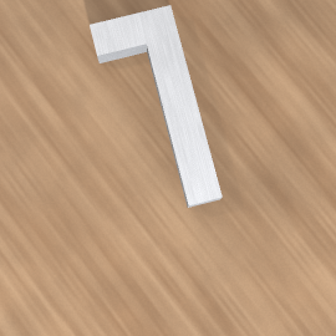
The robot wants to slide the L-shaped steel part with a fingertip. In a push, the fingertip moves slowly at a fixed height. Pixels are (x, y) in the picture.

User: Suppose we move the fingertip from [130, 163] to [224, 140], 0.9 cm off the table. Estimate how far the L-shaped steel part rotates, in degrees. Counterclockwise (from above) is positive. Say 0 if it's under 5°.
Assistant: 32
